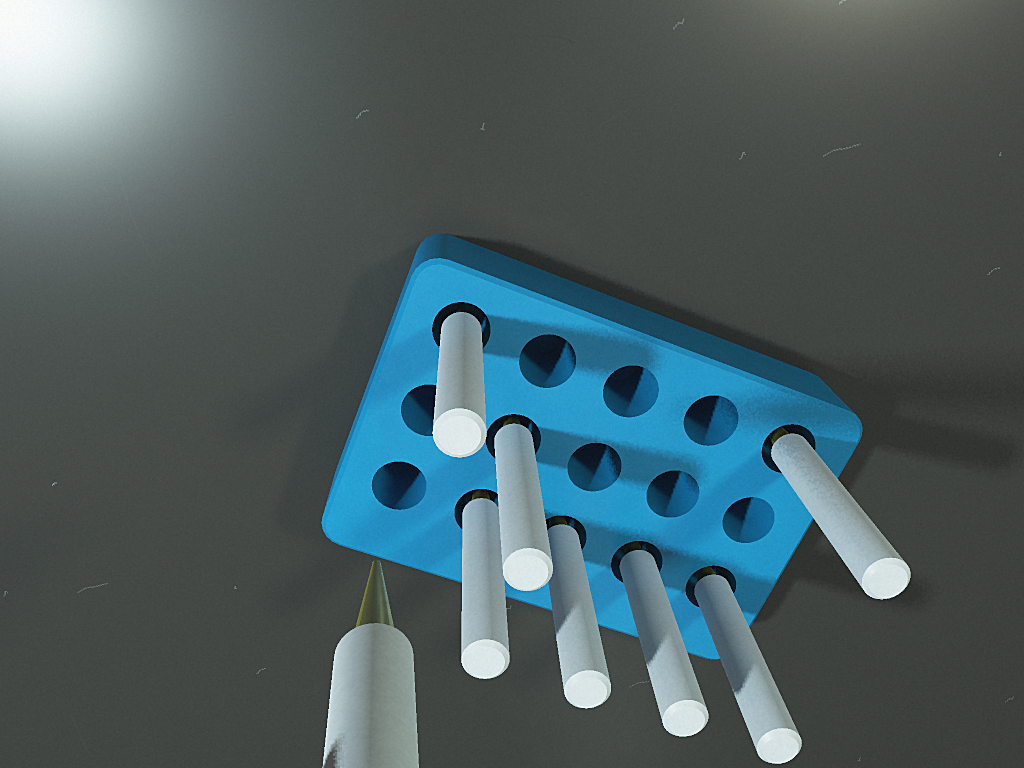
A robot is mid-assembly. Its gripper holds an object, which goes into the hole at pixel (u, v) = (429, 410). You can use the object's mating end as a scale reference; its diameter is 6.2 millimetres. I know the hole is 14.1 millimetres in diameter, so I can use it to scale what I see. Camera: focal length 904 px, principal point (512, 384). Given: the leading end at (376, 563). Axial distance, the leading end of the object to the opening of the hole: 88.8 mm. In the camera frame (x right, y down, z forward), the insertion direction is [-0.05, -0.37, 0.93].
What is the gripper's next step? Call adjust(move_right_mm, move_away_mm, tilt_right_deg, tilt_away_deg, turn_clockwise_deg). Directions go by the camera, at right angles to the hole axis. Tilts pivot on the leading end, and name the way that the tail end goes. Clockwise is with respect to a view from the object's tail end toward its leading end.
adjust(6.2, 12.7, -4, 7, 0)
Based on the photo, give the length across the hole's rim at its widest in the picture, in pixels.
57
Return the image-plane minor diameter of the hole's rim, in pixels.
51
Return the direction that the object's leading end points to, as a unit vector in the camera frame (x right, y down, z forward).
[-0.13, -0.26, 0.96]
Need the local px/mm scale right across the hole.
4.0
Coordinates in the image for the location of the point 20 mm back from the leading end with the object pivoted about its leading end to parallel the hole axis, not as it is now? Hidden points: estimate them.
(362, 648)
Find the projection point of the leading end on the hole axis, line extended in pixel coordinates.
(407, 636)
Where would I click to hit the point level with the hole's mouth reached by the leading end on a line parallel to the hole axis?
(410, 359)
